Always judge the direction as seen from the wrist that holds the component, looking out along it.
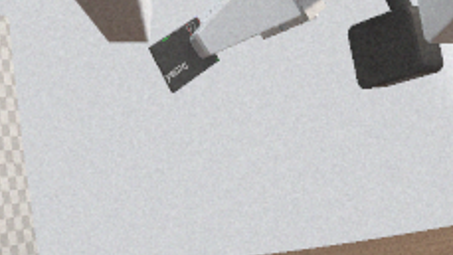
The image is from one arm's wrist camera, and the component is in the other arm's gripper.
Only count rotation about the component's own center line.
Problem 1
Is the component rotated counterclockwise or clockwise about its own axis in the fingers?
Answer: Counterclockwise
